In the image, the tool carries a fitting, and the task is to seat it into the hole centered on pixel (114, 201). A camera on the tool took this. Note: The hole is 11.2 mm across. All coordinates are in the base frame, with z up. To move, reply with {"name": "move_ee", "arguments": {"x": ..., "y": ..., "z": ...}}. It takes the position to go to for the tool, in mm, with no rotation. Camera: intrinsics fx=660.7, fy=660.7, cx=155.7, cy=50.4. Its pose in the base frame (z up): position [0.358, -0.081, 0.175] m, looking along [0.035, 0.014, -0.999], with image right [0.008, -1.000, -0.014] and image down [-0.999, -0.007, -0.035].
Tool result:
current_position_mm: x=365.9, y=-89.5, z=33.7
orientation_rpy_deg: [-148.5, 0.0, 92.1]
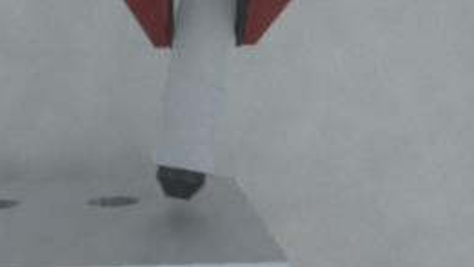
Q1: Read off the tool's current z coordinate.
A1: 33.7
